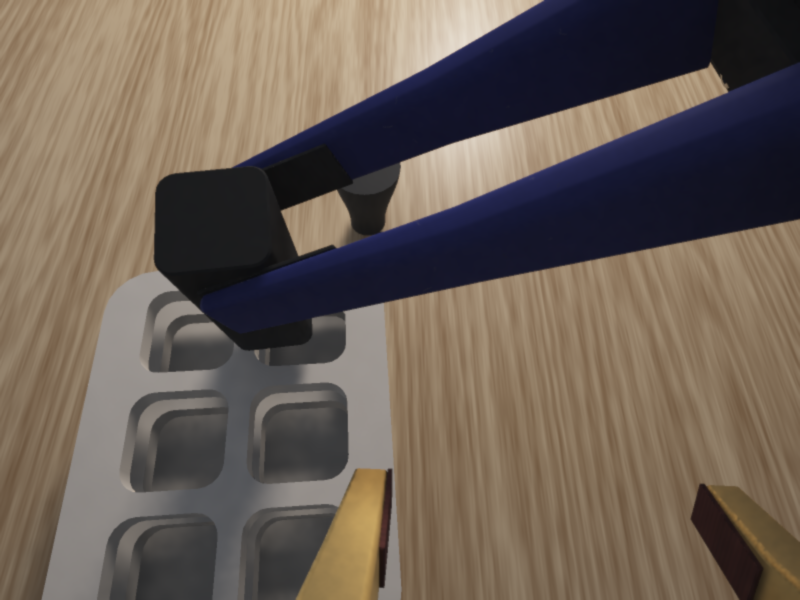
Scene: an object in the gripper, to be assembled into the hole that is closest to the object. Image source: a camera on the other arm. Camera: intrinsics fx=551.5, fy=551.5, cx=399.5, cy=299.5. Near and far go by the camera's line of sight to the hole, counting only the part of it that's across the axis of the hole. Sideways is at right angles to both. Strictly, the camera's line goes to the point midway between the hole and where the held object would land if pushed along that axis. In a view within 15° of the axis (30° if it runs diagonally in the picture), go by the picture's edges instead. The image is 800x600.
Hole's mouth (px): (300, 323)
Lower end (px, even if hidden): (273, 311)
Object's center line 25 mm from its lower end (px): (256, 286)
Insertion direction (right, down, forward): [-0.02, 0.49, 0.87]
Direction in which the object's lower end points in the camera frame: [-0.02, 0.33, 0.95]
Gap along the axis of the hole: 7.8 mm
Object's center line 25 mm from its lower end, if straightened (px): (258, 273)
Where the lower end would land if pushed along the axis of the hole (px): (277, 322)
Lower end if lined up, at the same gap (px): (297, 312)

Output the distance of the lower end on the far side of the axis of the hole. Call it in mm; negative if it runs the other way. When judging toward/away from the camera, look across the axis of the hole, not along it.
3.4

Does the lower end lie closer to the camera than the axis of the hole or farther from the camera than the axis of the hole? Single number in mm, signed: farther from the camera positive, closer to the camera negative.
3.4

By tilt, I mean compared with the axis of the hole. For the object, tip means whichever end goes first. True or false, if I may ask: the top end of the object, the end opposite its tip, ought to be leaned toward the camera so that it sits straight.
False

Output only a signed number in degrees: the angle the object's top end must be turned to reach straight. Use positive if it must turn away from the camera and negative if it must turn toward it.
9

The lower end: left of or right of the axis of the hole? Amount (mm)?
7.5 mm left

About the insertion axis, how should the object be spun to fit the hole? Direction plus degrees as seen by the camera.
CW 3°

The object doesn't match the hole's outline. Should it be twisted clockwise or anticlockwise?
clockwise

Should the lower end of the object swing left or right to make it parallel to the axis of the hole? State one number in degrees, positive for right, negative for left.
-4

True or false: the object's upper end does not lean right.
true
